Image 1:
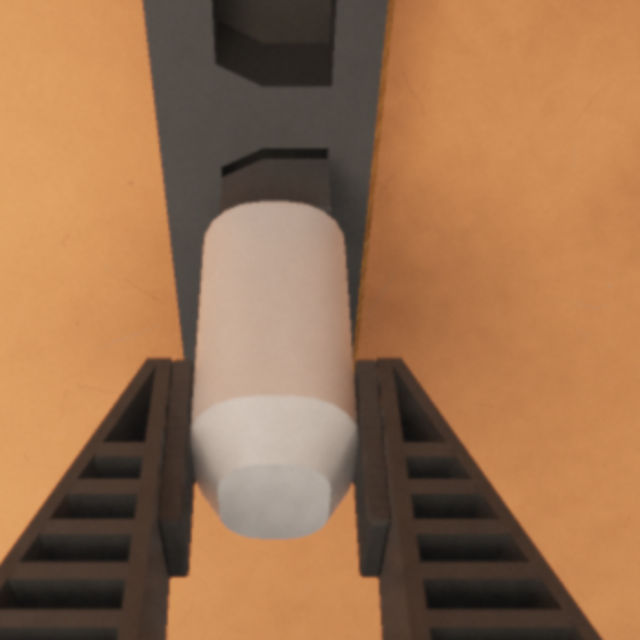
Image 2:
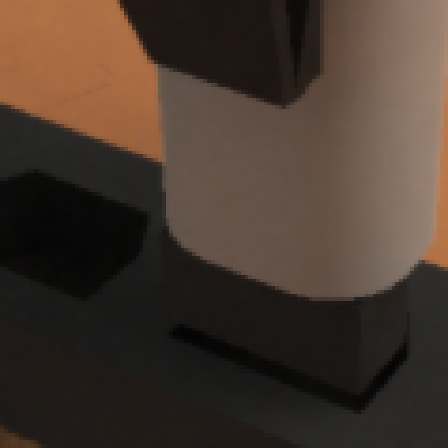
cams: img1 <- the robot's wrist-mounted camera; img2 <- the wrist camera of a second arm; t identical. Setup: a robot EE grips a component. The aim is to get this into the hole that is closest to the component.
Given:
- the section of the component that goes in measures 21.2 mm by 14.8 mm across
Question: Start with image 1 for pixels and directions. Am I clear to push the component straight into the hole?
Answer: Yes. It's lined up and straight, so push it straight in.
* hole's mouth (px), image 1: (274, 208)
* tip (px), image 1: (274, 217)
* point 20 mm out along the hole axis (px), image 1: (274, 305)
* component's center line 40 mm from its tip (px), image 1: (274, 436)
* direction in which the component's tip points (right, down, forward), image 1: [0.00, -0.78, 0.62]
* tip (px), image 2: (302, 314)
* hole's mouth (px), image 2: (303, 329)
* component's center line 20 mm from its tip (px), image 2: (302, 142)
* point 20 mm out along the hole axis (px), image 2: (304, 159)
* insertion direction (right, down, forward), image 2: [-0.09, 0.77, 0.63]
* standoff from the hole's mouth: 1.8 mm
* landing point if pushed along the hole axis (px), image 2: (302, 328)
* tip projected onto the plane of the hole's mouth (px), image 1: (274, 209)
